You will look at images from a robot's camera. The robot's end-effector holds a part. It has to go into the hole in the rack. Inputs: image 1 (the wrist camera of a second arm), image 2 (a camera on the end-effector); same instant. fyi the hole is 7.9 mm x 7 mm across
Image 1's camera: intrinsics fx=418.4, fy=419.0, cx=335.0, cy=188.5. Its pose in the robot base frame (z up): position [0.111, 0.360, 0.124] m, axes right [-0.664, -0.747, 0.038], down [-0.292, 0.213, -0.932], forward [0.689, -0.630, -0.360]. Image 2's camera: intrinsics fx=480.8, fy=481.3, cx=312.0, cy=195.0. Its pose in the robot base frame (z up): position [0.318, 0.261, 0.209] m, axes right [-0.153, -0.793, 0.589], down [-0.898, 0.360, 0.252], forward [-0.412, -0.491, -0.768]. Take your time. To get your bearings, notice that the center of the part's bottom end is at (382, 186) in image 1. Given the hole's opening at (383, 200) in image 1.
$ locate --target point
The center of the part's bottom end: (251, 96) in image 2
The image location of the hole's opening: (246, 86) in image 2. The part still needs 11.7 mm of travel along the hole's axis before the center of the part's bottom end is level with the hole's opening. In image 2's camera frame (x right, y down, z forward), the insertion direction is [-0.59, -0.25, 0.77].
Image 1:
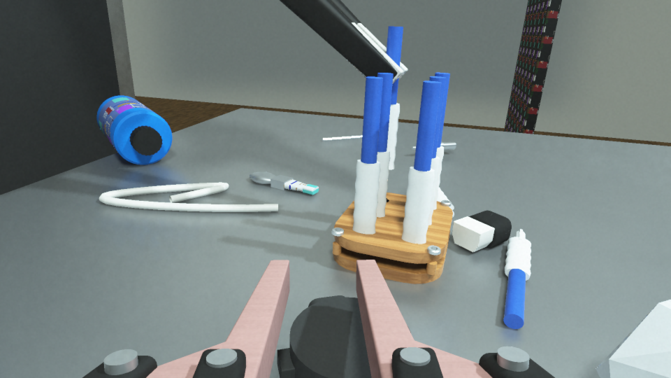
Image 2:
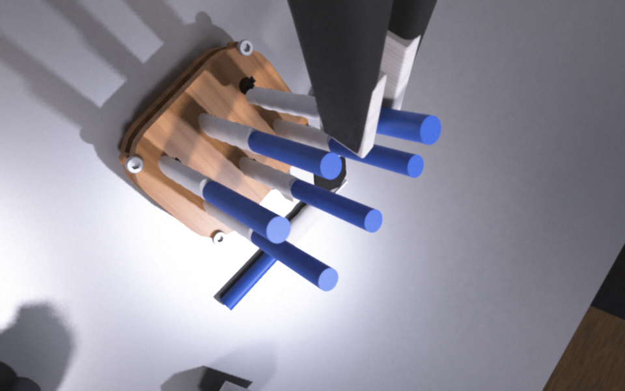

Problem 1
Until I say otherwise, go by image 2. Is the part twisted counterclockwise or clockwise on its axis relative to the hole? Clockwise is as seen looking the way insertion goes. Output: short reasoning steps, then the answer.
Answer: Across its tip, its midline runs from (248, 104) to (255, 88)
Matched to the hole, that would run from (246, 102) to (257, 90)
So it's rolled about 22° counterclockwise
Answer: counterclockwise

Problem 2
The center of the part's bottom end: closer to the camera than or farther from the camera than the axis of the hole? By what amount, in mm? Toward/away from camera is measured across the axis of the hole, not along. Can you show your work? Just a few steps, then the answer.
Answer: Image 2: tip at (251, 96), hole at (246, 86)
Image 1: tip at (382, 186), hole at (383, 200)
Let g be the gap along the axis, d the offset away from image 2's camera, and s the offset downward in image 2
s ≈ 3.8 mm
In image 2 it looks 2.6 mm out along the axis: 0.48 g + 0.88 d - 0.02 s = 2.6
In image 1 it looks 8.9 mm out along the axis: 0.93 g + 0.17 d - 0.34 s = 8.9
Solving: g = 11.6 mm, d = -3.3 mm
Answer: 3.3 mm closer

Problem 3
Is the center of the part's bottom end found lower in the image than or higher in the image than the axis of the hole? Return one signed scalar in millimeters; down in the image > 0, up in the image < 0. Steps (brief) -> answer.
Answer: Tip at (251, 96), hole at (246, 86)
Gap along the axis ≈ 11.7 mm
Pushed straight in, it lands at (238, 93)
Its miss has a component of 9.0 px down in the image
Scale that way ≈ 2.34 px/mm
Offset = 9.0 / 2.34 = 3.8 mm
Answer: 3.8
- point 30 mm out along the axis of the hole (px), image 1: (387, 156)
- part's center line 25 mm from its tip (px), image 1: (385, 148)
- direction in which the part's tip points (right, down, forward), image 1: [-0.04, 0.93, 0.36]
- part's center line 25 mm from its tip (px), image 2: (284, 102)
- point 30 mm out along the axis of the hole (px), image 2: (284, 91)
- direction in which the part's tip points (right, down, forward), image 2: [-0.59, -0.25, 0.77]
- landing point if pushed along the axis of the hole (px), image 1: (381, 203)
